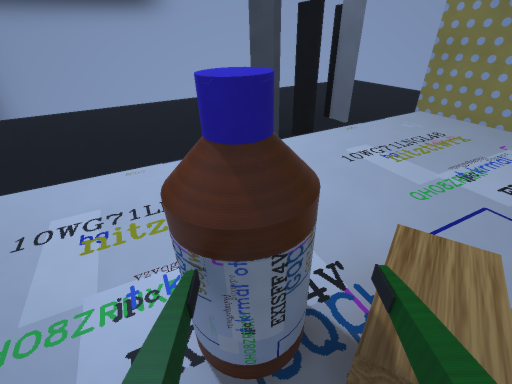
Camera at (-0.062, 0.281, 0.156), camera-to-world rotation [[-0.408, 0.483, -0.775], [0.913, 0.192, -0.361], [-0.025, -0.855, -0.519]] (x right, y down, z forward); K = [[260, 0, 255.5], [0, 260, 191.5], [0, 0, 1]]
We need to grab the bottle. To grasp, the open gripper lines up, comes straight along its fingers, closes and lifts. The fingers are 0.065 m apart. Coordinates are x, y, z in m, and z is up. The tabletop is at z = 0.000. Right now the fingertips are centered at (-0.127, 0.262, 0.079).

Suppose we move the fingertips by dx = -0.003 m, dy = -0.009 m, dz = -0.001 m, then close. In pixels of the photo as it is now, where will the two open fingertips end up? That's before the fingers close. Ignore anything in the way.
(185, 265) and (347, 260)

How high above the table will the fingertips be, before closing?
0.078 m

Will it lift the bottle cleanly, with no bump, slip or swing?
No

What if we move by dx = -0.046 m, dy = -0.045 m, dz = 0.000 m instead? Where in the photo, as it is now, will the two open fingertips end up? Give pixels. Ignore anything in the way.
(179, 192) and (292, 189)

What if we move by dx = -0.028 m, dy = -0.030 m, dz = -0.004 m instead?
(183, 222) and (310, 219)

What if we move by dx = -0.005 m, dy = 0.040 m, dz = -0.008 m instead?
(304, 314) and (490, 309)

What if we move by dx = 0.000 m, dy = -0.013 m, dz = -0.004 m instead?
(173, 273) and (336, 269)

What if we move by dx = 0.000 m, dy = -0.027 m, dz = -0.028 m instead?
(159, 299) and (298, 295)

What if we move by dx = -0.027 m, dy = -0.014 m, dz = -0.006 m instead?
(207, 235) and (341, 231)

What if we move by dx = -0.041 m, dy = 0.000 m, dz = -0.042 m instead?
(249, 274) and (361, 271)

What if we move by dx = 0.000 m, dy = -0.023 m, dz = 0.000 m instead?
(152, 258) and (312, 254)
